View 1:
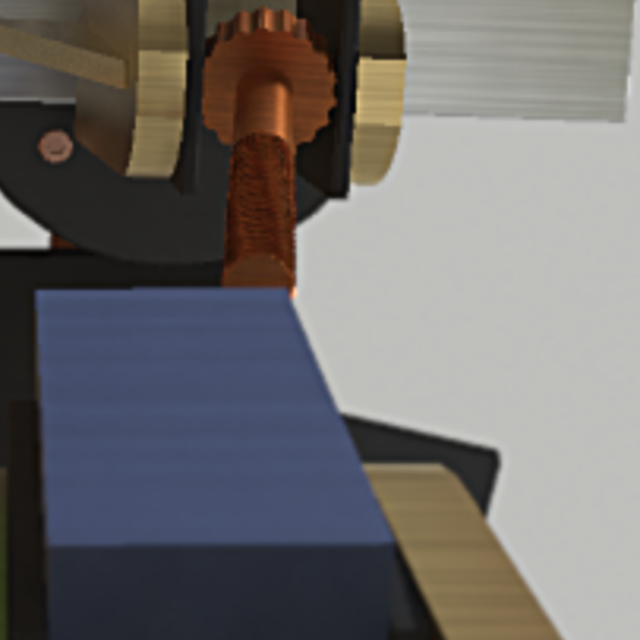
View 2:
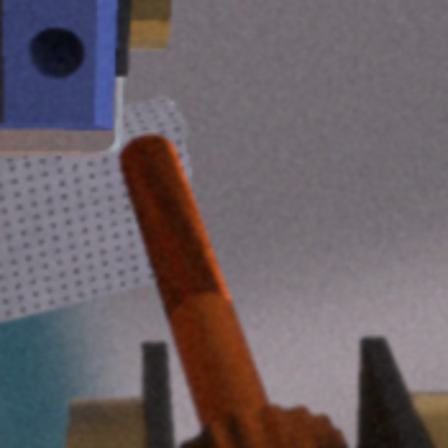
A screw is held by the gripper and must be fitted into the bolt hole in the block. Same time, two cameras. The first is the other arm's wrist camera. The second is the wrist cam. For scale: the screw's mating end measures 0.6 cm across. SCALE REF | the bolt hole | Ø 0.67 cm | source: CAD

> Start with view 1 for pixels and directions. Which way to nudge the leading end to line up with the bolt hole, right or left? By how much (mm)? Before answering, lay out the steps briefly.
Leading end at (258, 287), bolt hole at (165, 435)
Gap along the axis ≈ 21.3 mm
Pushed straight in, it lands at (312, 427)
Its miss has a component of 143.4 px right
Scale that way ≈ 15.3 px/mm
Offset = 143.4 / 15.3 = 9.4 mm
Answer: Left, 9.4 mm

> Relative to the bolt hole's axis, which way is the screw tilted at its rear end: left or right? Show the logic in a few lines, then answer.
Leading end at (258, 287)
30 mm back along its center line: (263, 125)
If it were straight, that would be at (208, 157)
The difference has a component of 61.3 px right
At about 10.26 px/mm, that's 61.3 / 10.26 = 6.0 mm
Its rear end leans asin(6.0 / 30) = 12° that way, so its leading end points left
Answer: Right

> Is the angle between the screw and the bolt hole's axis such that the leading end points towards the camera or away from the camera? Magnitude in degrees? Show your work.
Leading end at (258, 287)
30 mm back along its center line: (263, 125)
If it were straight, that would be at (208, 157)
The difference has a component of 17.4 px towards the camera
At about 9.5 px/mm, that's 17.4 / 9.5 = 1.8 mm
Its rear end leans asin(1.8 / 30) = 3° that way, so its leading end points away from the camera
Answer: Away, 3°

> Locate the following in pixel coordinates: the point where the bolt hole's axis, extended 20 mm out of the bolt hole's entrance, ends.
(138, 302)

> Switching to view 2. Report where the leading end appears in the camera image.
(146, 155)

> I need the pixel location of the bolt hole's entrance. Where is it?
(56, 53)

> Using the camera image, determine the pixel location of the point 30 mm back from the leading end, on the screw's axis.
(225, 386)

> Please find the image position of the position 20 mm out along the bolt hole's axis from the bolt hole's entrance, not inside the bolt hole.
(51, 142)

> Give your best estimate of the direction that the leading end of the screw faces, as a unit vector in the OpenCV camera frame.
[-0.19, -0.55, 0.81]

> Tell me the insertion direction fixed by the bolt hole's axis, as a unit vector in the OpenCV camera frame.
[-0.02, -0.45, 0.89]

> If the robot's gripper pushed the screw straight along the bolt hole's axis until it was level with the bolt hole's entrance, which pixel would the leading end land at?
(138, 58)

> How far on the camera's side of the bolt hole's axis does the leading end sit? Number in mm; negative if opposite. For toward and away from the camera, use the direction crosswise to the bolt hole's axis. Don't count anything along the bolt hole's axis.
-0.9

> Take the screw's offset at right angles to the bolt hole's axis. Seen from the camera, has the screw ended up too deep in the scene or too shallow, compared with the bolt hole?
Too deep
